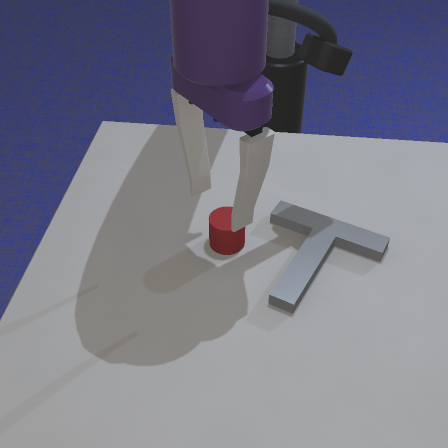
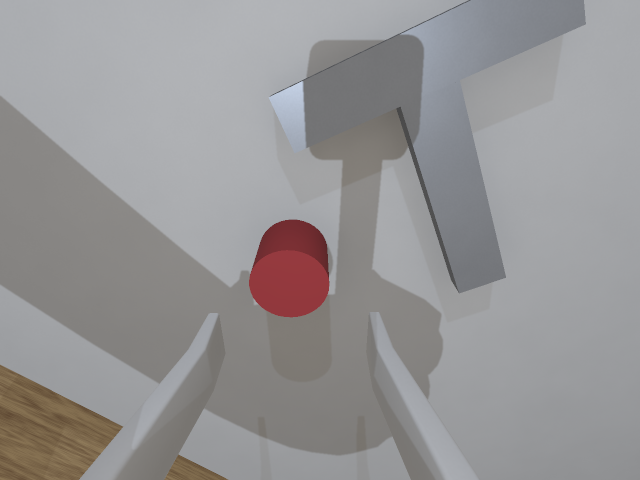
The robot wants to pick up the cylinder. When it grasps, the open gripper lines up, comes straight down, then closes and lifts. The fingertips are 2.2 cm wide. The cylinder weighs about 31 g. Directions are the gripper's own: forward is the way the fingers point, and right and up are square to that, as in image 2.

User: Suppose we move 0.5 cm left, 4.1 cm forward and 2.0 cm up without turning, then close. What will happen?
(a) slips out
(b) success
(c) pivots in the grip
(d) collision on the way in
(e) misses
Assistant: b

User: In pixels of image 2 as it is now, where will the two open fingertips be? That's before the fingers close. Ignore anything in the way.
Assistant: (226, 245) and (348, 244)

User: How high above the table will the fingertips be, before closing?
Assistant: 1.2 cm

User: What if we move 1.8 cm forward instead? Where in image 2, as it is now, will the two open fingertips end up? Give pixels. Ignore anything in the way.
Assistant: (231, 308) and (362, 307)

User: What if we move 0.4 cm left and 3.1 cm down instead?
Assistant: (221, 388) and (354, 387)

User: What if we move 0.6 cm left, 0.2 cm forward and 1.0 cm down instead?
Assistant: (213, 348) and (352, 346)

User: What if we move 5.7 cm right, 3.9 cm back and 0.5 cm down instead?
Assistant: (371, 428) and (555, 426)
